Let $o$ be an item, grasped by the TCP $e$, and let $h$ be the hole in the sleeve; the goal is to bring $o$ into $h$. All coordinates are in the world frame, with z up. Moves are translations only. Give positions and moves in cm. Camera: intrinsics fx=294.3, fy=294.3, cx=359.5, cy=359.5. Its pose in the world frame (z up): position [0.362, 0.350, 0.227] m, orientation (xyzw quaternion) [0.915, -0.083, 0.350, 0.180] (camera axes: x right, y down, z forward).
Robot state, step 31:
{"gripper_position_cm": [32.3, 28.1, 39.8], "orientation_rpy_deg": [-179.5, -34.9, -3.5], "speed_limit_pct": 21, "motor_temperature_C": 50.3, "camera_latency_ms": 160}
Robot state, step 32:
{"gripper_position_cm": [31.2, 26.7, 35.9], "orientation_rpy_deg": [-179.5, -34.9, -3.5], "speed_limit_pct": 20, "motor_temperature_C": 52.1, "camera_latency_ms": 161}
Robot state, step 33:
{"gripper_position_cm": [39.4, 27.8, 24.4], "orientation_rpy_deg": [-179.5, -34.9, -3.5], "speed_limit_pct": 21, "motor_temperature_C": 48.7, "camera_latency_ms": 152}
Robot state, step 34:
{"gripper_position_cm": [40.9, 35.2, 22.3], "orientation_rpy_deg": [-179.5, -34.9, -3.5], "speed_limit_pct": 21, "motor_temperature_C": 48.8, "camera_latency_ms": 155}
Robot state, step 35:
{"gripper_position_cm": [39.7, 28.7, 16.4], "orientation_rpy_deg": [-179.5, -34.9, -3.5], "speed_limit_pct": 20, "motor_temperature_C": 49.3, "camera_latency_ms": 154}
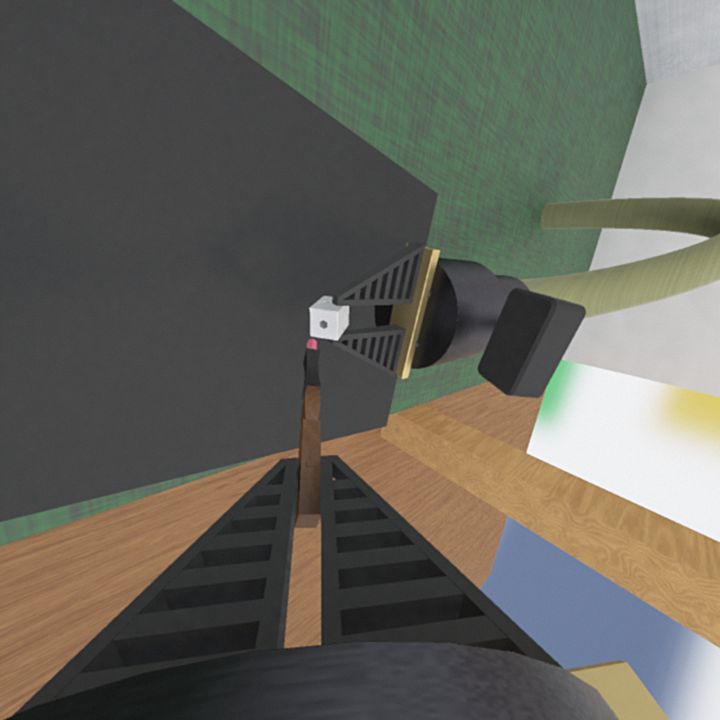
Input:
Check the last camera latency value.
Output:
154 ms
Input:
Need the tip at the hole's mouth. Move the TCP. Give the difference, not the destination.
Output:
[1.4, 0.4, -0.9]
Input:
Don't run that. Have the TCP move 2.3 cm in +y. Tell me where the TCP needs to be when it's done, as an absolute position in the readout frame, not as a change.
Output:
[39.7, 31.0, 16.4]
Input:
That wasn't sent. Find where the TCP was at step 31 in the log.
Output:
[32.3, 28.1, 39.8]
